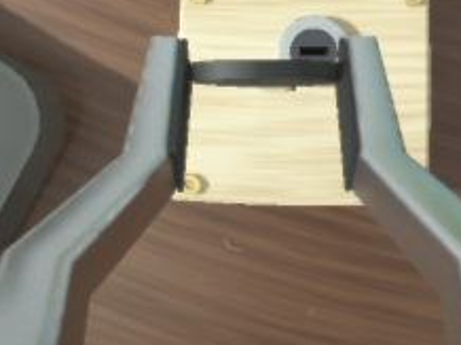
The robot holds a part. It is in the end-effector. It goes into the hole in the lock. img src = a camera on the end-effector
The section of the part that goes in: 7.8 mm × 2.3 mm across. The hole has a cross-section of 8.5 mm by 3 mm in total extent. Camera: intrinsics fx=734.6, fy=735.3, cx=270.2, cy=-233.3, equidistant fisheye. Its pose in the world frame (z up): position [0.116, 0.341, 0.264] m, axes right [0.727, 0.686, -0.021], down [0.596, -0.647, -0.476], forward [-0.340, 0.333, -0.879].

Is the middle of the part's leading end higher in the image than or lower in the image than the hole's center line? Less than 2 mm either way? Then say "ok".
lower
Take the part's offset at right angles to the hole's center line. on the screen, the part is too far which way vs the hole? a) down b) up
a
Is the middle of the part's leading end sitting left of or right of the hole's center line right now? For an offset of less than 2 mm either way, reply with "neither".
left
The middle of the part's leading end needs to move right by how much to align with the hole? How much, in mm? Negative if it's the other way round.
9
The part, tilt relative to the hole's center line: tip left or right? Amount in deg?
4° right
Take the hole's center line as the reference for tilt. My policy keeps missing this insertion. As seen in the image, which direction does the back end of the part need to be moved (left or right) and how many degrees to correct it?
Right, 4 degrees
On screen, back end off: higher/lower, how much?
Higher, 4°
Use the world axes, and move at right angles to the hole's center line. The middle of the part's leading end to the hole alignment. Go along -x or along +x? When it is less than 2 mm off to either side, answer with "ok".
ok
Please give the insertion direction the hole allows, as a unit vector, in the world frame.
[-0.05, 0.06, -1.00]
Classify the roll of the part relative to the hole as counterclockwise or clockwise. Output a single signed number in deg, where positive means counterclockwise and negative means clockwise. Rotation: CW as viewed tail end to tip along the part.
2
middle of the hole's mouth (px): (313, 51)
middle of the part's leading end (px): (283, 88)
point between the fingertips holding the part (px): (263, 62)
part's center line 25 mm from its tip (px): (273, 81)
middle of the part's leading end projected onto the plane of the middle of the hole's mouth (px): (284, 86)
